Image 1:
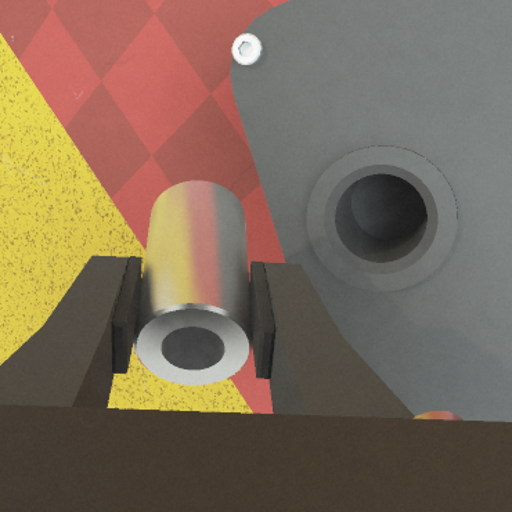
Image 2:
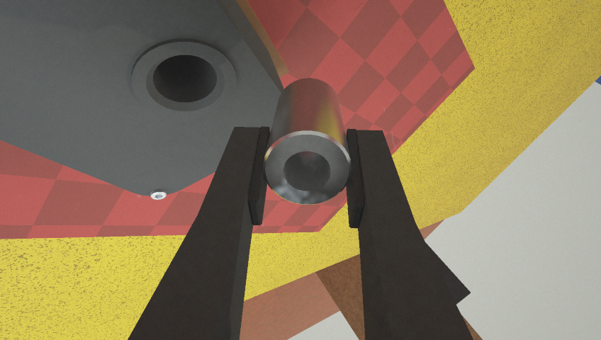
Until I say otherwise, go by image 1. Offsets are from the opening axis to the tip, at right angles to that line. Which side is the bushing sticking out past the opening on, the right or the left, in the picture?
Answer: left
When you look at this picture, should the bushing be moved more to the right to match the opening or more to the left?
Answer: right
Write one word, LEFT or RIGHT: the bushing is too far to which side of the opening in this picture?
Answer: LEFT
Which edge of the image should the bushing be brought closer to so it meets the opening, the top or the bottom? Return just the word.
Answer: bottom
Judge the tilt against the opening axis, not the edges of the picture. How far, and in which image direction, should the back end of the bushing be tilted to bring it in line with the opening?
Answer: 16.6° to the left
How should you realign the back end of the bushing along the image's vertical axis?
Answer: Tilt it up
